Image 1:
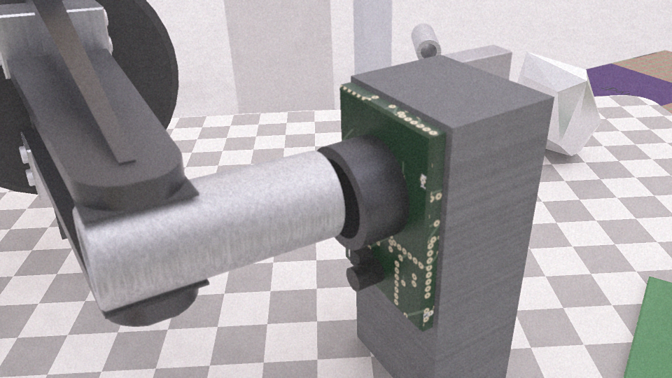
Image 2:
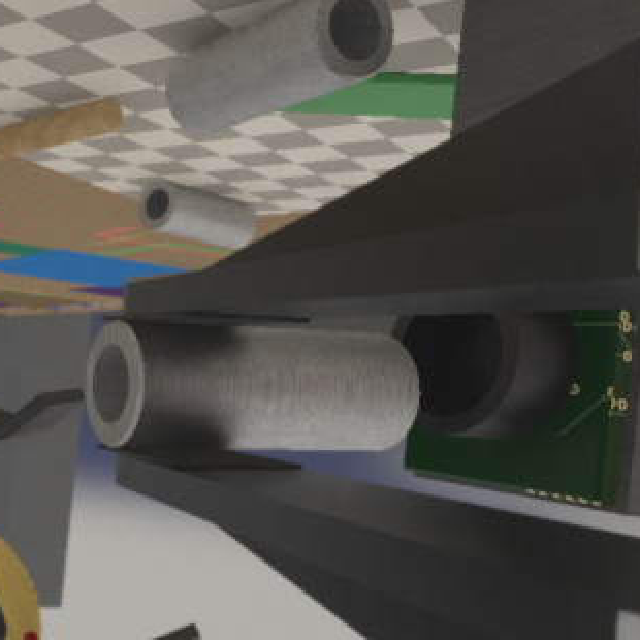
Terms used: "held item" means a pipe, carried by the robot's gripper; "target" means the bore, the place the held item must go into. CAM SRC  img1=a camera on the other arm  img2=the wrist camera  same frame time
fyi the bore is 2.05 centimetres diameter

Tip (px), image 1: (320, 194)
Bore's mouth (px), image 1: (337, 199)
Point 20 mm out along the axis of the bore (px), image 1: (261, 224)
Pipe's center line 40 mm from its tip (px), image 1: (136, 245)
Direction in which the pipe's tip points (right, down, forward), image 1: [0.85, -0.24, 0.47]
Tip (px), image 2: (374, 392)
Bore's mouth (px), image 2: (447, 354)
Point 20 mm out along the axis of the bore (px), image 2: (346, 341)
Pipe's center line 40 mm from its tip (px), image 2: (161, 385)
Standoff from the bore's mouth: 7.8 mm
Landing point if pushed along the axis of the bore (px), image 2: (411, 396)
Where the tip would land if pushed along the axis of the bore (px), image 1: (350, 184)

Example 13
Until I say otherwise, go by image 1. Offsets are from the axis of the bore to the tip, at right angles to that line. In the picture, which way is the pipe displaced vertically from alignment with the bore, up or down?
Up

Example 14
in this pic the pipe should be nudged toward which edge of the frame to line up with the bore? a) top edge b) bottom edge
b

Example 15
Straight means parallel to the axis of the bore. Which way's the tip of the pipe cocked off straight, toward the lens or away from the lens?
Away

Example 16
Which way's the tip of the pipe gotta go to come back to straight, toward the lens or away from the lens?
Toward

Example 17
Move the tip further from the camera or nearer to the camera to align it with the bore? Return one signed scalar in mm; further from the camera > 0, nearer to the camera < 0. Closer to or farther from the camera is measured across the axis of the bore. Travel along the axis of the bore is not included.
9.5

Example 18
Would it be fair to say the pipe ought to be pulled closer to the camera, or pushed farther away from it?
pushed

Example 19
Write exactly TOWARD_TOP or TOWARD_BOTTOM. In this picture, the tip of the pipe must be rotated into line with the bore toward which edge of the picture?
TOWARD_TOP

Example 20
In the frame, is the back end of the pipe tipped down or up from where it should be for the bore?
up

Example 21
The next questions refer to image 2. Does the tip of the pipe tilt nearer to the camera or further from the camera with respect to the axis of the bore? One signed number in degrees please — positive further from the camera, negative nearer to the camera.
-1
